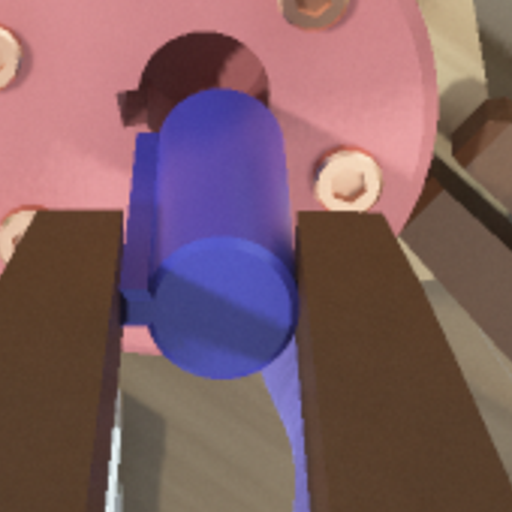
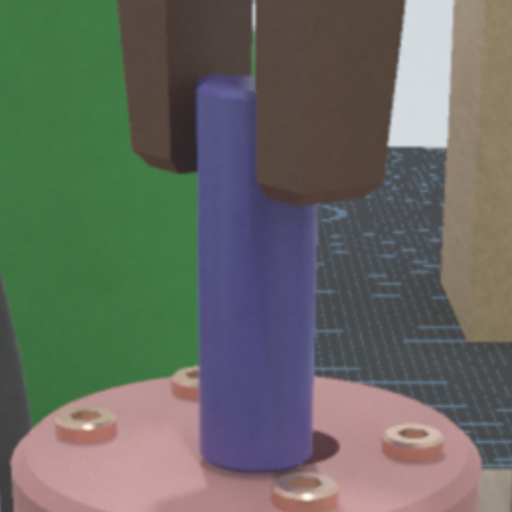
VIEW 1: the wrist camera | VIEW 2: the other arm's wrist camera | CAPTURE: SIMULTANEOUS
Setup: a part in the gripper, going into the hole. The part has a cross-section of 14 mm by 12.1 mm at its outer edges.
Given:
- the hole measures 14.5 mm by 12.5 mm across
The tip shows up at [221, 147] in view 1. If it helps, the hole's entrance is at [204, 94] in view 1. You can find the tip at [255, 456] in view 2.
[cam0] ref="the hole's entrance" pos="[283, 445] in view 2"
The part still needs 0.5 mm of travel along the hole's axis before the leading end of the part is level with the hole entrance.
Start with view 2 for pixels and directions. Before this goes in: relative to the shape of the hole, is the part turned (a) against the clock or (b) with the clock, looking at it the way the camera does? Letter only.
b
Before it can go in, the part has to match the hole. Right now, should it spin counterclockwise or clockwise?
counterclockwise
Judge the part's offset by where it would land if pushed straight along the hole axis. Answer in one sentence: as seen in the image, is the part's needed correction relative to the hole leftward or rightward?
Its needed correction is rightward.
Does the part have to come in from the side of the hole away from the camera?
No
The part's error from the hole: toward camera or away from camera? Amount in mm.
Toward camera, 4.5 mm.
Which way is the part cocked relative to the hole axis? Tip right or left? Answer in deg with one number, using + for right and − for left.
0
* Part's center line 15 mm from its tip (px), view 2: [256, 319]
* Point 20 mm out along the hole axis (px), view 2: [284, 267]
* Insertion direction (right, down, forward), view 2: [-0.02, 0.91, 0.41]
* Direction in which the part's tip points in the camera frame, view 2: [-0.03, 0.92, 0.39]
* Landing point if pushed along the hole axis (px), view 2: [255, 460]
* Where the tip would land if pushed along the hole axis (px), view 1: [220, 145]
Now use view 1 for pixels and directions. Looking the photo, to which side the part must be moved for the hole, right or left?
Left
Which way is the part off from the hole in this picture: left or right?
right
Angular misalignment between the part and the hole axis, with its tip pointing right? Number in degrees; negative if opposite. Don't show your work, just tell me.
1
